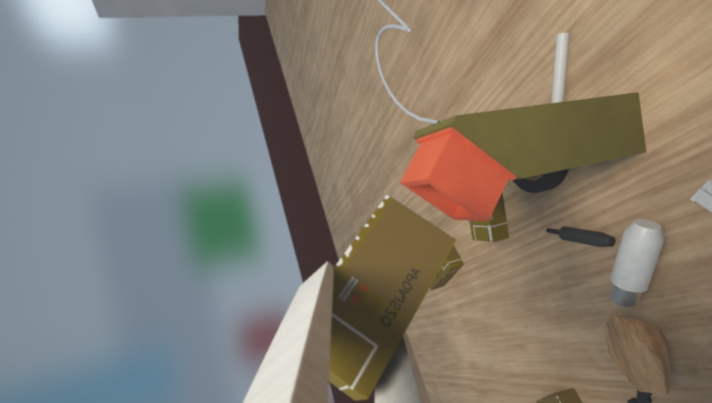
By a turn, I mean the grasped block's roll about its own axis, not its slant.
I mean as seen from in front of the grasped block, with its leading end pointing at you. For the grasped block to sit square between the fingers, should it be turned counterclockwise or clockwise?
Counterclockwise
